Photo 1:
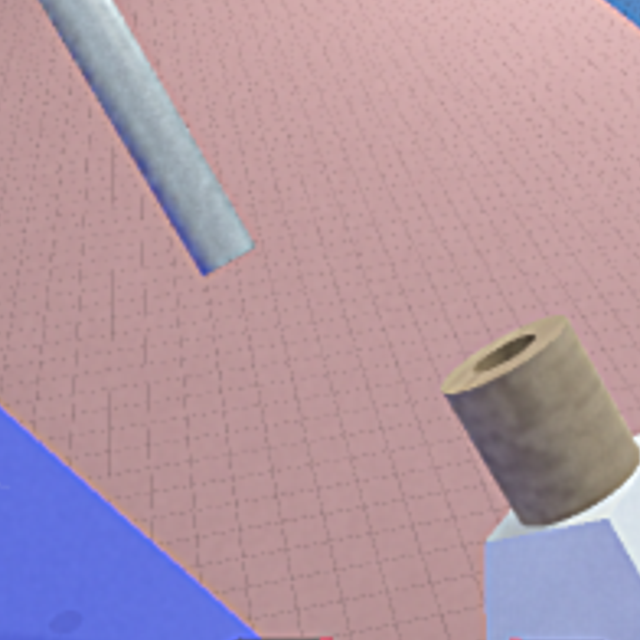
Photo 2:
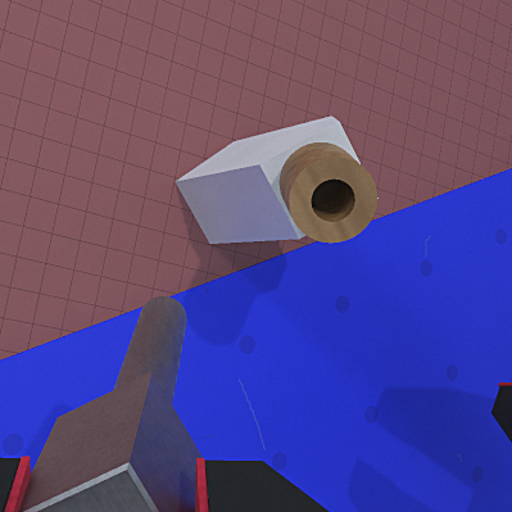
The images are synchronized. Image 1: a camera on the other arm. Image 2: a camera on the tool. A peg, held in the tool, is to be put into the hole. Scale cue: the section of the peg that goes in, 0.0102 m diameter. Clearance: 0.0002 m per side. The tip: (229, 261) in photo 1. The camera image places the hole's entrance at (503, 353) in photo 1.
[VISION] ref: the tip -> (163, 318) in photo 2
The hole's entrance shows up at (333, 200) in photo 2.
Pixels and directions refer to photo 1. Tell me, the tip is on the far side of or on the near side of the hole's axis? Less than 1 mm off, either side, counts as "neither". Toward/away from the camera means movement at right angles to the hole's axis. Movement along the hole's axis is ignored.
far side

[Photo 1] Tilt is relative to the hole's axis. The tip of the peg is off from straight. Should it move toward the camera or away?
away

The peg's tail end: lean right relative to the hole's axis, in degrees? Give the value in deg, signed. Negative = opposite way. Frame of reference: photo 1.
1
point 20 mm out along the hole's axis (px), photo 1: (435, 234)
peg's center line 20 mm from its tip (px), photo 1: (167, 155)
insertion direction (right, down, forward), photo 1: [0.49, 0.85, 0.21]
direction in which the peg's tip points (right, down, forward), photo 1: [0.48, 0.86, 0.15]
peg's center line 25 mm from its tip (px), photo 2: (151, 362)
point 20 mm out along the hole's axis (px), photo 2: (348, 220)
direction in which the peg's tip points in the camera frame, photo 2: [0.09, -0.24, 0.97]
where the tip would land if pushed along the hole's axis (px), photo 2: (167, 276)
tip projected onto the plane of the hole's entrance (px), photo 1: (322, 411)
